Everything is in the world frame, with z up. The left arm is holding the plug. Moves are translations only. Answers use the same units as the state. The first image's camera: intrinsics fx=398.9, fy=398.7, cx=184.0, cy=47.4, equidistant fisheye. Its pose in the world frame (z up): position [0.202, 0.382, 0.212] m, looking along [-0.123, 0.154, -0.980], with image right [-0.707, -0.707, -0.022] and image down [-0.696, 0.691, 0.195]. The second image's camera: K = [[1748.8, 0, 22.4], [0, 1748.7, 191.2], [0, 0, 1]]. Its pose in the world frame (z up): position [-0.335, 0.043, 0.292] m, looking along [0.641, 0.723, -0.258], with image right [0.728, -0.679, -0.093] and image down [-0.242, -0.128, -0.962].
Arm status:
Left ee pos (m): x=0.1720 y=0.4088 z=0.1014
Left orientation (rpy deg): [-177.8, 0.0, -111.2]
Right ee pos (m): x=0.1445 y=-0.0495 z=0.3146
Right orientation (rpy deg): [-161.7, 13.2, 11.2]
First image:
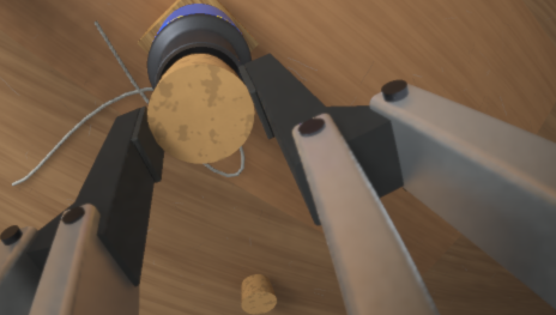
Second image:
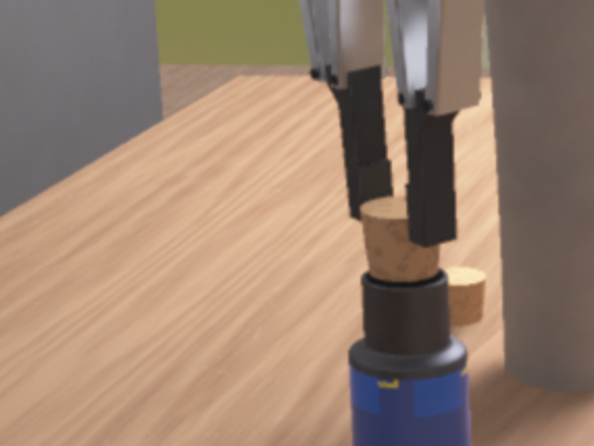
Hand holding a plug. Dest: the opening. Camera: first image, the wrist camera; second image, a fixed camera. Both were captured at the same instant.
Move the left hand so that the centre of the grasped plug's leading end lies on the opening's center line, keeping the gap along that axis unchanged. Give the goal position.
x=0.1719 y=0.4084 z=0.1014
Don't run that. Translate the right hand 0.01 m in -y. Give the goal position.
x=0.1445 y=-0.0595 z=0.3146
